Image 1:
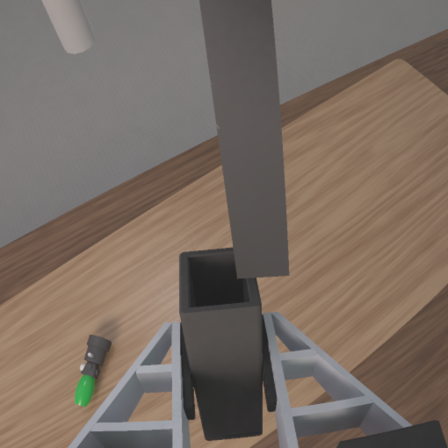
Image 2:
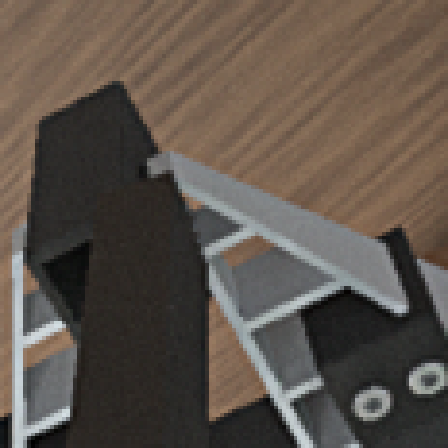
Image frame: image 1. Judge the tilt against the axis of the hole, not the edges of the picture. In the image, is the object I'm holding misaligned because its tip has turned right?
Yes
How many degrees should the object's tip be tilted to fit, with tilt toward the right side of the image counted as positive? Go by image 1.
-3°
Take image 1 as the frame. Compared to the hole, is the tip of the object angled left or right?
Right.
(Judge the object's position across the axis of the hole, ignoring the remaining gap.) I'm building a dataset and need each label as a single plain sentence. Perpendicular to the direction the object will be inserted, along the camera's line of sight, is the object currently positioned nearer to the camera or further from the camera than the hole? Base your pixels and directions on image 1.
It is positioned further from the camera.
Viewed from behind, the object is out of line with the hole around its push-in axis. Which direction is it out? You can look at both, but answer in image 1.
Clockwise
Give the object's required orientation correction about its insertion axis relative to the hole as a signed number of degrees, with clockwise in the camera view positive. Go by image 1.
-8°
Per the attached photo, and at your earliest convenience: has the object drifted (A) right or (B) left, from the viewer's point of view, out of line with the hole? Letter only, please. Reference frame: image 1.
A
